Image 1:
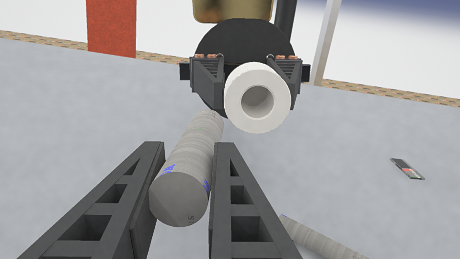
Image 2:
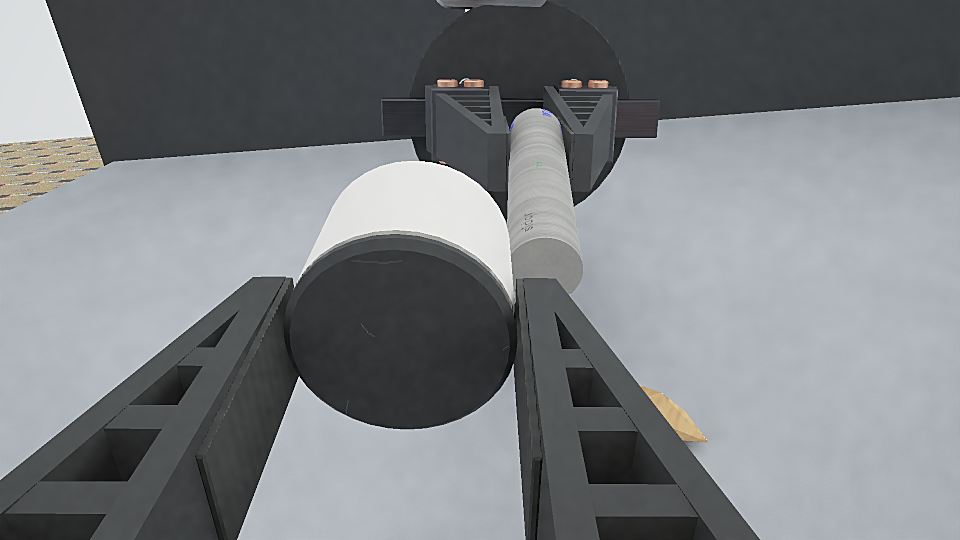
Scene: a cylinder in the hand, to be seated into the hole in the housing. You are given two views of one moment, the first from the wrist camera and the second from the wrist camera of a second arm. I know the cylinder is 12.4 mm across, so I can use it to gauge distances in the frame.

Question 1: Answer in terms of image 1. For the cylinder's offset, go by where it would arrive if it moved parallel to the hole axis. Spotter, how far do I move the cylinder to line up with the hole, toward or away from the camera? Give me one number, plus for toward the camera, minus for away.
+6 mm

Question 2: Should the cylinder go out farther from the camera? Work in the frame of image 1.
No

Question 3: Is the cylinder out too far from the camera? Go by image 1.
Yes

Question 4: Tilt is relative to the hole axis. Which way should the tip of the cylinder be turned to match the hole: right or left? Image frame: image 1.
Left

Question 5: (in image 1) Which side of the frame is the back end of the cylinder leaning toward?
Left

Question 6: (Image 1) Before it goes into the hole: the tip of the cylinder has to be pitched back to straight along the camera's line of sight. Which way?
Toward the lens

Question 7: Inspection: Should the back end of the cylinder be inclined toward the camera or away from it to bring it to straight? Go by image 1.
The back end should be inclined 3.3° away from the camera.

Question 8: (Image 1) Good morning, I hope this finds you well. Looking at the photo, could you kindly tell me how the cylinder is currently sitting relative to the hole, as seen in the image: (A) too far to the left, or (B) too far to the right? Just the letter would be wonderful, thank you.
A

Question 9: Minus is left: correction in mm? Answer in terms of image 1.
20 mm

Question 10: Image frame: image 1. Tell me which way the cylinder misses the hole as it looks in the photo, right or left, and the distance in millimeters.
Left, 20 millimeters
